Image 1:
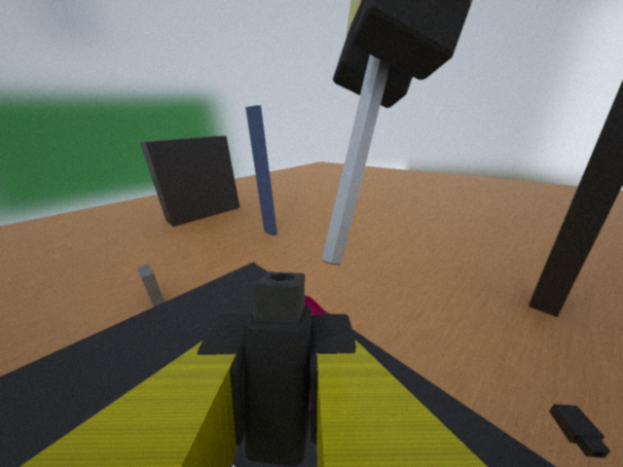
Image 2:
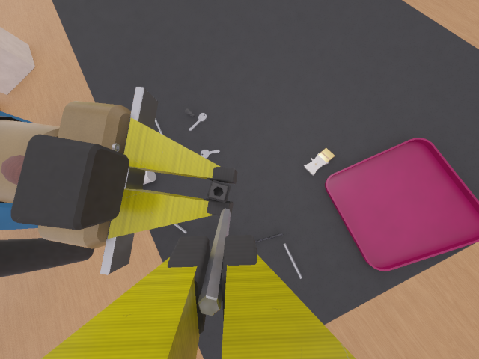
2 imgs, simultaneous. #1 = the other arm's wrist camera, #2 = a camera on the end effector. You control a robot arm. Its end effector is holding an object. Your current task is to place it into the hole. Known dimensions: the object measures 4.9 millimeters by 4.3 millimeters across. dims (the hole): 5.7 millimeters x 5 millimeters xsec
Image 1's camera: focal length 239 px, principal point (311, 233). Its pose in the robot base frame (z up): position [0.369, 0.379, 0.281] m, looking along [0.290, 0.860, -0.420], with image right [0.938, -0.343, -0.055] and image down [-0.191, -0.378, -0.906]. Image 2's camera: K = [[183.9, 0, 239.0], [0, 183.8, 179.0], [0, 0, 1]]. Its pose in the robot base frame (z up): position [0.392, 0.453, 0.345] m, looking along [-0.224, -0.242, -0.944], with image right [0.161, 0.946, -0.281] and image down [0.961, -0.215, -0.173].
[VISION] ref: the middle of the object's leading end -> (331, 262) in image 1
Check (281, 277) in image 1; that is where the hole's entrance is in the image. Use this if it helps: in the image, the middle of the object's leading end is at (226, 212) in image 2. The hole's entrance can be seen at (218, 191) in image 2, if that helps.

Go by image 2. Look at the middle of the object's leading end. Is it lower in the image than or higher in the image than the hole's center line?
lower
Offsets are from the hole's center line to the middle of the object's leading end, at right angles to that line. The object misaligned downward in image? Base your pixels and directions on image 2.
Yes
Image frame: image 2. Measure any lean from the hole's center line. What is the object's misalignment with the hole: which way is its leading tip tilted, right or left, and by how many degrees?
Right, 3 degrees
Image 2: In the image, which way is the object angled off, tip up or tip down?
Tip up
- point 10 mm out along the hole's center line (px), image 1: (282, 225)
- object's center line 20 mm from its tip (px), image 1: (353, 170)
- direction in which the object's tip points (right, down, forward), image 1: [-0.22, 0.97, 0.08]
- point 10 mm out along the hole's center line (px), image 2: (217, 192)
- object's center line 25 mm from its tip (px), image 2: (222, 233)
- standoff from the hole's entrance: 2 mm
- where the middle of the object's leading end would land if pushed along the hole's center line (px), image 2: (226, 211)
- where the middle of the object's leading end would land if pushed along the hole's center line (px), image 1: (330, 271)
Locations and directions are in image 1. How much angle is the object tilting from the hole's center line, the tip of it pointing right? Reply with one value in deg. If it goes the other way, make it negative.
-12
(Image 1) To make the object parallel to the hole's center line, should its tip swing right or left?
right
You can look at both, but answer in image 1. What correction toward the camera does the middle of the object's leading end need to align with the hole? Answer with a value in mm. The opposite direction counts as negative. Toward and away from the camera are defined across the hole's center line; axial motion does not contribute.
6
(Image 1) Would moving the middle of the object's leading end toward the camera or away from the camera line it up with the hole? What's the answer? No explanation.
toward
